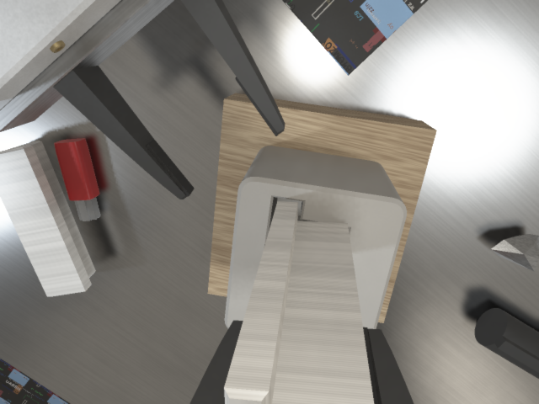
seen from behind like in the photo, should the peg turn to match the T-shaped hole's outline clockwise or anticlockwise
clockwise

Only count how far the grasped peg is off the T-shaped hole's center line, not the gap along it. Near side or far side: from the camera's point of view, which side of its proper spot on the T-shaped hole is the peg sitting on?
Near side

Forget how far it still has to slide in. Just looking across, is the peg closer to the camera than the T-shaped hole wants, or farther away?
closer

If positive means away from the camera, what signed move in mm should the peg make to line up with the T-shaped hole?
+3 mm

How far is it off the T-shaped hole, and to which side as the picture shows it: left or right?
2 mm to the right

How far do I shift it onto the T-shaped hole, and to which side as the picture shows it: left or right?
2 mm to the left
